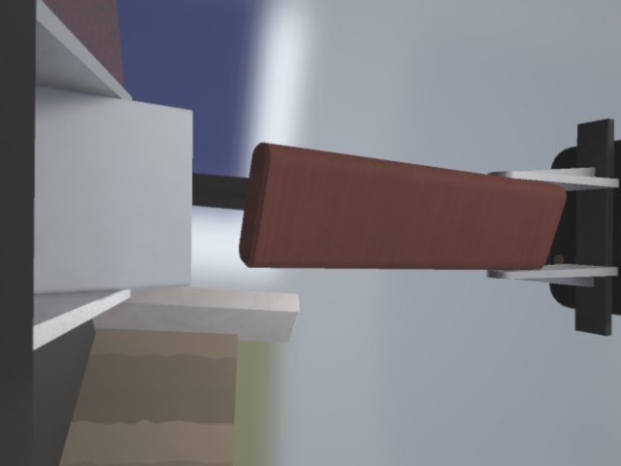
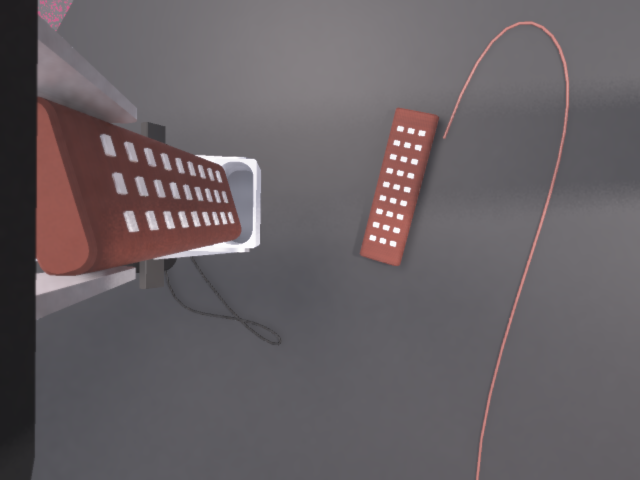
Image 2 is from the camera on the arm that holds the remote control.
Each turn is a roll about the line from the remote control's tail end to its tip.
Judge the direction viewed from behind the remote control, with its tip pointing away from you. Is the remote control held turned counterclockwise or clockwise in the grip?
Counterclockwise
